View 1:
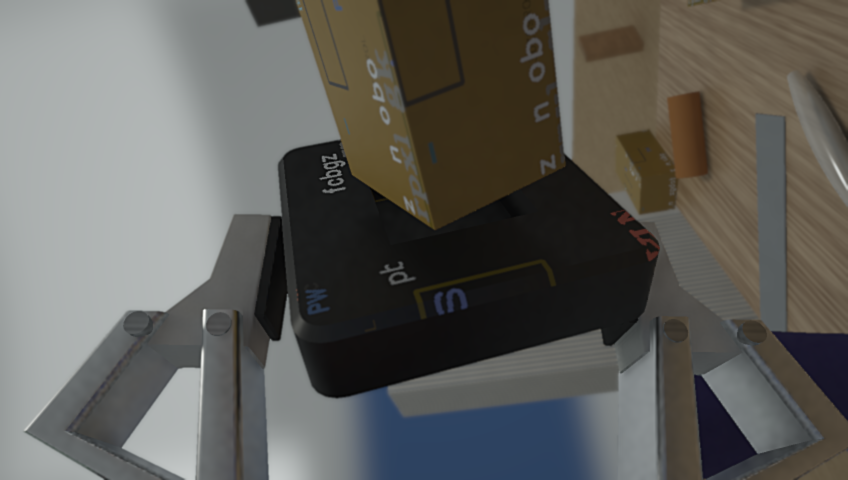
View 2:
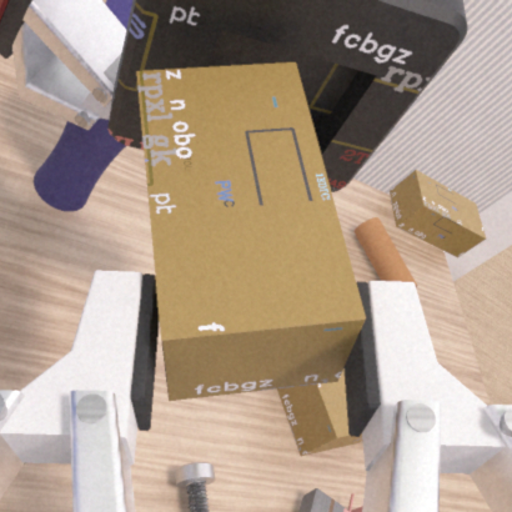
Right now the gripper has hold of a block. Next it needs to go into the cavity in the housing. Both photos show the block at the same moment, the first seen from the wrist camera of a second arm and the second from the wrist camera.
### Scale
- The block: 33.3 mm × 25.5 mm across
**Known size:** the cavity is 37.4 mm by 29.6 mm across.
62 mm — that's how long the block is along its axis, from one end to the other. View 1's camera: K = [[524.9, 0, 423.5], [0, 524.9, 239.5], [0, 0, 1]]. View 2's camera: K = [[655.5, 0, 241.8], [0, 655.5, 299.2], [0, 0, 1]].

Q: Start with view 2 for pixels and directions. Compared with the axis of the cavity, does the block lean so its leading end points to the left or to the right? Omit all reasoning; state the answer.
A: Left
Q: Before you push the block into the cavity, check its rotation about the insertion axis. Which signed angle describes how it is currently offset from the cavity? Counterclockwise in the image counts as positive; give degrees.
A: +15°
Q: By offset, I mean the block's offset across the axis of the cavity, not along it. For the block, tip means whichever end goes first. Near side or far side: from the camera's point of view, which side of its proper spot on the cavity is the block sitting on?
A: Near side
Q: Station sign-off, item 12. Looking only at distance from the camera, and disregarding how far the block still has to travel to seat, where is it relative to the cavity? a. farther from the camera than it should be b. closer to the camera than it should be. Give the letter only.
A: b
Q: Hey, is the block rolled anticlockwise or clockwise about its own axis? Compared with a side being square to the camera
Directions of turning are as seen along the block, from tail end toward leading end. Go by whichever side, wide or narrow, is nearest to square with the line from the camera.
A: Clockwise
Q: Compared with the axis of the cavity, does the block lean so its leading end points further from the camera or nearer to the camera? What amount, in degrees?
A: 4 degrees further
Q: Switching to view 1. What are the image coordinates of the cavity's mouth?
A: (438, 181)
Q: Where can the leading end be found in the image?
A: (448, 171)
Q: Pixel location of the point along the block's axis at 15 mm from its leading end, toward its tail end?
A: (430, 90)
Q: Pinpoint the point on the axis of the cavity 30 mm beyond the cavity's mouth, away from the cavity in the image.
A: (428, 40)
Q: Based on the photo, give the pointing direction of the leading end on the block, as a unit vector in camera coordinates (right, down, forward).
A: [0.22, 0.84, 0.49]
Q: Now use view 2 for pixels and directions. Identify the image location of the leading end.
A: (216, 112)
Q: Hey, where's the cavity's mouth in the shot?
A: (277, 99)
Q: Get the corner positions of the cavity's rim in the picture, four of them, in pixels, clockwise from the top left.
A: (221, 29), (377, 75), (322, 154), (187, 120)
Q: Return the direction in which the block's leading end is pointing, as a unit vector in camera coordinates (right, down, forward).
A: [-0.14, -0.85, 0.50]
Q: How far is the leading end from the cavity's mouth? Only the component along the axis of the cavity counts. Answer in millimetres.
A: 11.0 mm
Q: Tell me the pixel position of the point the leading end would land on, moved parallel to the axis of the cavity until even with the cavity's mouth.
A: (218, 76)
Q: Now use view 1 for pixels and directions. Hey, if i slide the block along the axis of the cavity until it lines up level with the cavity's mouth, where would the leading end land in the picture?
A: (451, 221)
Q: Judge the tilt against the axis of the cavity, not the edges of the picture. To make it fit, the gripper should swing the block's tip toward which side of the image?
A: Left
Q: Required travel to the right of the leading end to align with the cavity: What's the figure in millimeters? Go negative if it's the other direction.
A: -2.1
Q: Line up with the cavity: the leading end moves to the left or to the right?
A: Left
